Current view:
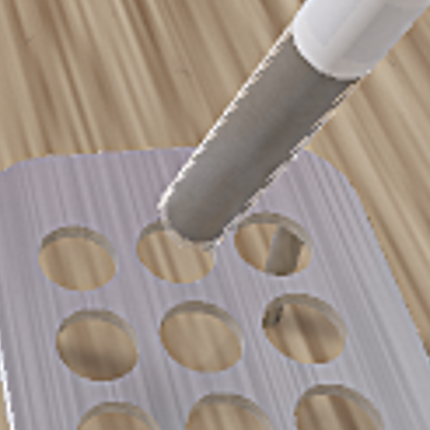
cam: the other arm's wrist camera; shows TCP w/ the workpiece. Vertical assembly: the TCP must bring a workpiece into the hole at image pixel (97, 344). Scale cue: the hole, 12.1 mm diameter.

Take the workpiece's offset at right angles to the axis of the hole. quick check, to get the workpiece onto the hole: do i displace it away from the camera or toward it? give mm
toward the camera, 7.9 mm

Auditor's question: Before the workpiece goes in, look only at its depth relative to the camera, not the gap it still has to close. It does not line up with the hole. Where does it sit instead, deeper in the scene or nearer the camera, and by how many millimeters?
Deeper in the scene, 7.9 mm

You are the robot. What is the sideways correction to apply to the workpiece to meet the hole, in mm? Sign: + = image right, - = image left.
-9.2 mm

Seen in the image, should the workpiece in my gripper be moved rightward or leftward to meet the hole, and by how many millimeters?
Leftward, 9.2 mm

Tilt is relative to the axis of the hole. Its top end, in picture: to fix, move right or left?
left

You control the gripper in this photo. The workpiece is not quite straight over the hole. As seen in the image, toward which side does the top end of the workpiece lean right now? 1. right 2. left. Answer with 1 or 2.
1

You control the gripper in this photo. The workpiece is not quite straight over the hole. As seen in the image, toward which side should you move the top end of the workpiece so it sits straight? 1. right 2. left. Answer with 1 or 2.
2

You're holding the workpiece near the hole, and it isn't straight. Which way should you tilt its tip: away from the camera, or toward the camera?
toward

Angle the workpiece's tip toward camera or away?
toward
